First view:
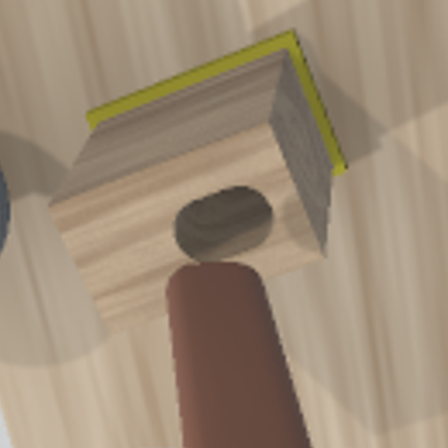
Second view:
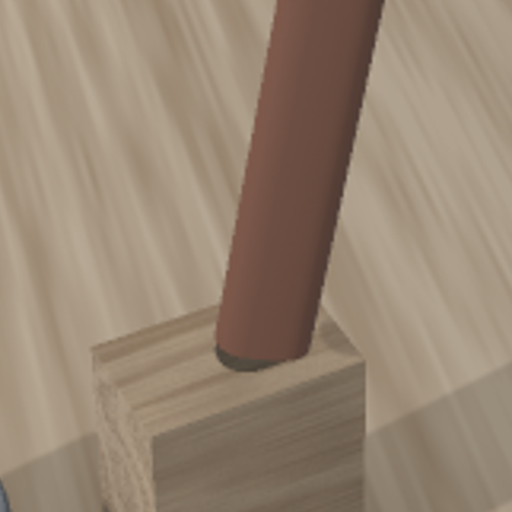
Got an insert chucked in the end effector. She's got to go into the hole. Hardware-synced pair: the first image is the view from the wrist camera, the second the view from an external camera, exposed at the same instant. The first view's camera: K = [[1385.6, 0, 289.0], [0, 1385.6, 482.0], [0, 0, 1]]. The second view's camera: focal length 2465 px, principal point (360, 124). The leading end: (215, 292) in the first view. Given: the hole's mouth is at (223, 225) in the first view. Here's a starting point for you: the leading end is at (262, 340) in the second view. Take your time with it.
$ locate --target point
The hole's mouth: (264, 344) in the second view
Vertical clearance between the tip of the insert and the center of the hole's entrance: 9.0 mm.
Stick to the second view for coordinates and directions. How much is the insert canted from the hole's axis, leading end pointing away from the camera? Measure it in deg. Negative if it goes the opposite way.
-3

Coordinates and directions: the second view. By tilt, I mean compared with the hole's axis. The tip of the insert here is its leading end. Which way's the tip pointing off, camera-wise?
Toward the camera.

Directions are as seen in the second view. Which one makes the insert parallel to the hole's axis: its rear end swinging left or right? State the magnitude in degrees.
left, 10 degrees

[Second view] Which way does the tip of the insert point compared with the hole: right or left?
Left

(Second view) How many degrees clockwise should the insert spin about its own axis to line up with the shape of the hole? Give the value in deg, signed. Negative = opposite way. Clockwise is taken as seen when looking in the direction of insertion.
-23

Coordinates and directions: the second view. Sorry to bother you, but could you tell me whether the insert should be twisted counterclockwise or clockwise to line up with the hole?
Counterclockwise

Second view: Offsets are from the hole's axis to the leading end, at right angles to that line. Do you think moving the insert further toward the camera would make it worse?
Yes

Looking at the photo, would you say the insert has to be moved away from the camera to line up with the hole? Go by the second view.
Yes

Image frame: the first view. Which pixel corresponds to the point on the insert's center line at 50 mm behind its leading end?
(240, 416)

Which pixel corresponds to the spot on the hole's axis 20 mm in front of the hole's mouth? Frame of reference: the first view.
(211, 268)

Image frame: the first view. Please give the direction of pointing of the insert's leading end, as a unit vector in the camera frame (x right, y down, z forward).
[-0.12, -0.47, 0.87]

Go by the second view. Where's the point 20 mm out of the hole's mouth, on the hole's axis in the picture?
(262, 259)

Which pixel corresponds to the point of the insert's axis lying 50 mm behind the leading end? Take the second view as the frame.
(309, 105)

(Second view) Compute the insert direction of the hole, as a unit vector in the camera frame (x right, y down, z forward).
[-0.01, 0.80, 0.60]

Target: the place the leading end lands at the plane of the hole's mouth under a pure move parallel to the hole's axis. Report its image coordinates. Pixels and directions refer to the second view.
(263, 378)

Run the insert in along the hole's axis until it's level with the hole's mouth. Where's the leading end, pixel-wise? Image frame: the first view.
(220, 272)

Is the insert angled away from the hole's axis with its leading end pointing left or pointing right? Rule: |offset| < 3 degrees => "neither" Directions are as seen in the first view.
left

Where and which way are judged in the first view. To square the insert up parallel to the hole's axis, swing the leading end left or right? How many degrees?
right, 9 degrees
